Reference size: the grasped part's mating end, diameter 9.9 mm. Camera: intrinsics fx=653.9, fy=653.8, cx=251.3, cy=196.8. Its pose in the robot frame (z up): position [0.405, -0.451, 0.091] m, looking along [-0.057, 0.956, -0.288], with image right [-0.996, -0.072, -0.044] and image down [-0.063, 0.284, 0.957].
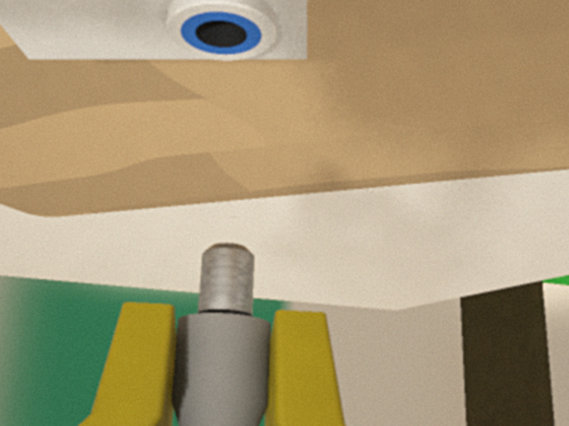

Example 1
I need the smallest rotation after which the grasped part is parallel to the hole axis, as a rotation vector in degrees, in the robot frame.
[-5, 0, 0]

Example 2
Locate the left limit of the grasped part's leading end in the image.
(210, 247)

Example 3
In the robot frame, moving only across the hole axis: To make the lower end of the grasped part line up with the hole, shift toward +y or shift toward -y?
-y

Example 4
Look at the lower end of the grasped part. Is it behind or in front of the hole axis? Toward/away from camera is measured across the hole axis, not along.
Behind

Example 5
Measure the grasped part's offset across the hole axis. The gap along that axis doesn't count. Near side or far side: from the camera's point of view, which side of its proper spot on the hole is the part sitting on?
Far side

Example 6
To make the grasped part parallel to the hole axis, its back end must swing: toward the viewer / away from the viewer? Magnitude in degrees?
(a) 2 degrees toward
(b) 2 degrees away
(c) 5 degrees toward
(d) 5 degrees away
d

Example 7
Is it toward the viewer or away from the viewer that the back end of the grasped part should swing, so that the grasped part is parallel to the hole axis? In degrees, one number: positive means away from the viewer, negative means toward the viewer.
+5

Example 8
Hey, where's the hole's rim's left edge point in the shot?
(195, 32)

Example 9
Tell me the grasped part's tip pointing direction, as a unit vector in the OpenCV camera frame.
[0.04, -0.93, 0.37]

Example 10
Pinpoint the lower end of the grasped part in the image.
(228, 248)

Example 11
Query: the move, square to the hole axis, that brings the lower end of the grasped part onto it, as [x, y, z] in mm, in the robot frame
[4.0, -3.8, 0.0]

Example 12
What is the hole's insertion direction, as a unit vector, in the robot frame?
[0.00, 0.00, -1.00]

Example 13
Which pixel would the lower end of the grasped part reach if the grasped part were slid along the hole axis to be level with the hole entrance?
(240, 45)

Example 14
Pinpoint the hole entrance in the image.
(221, 34)

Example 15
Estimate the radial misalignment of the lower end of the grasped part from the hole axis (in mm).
5.5 mm
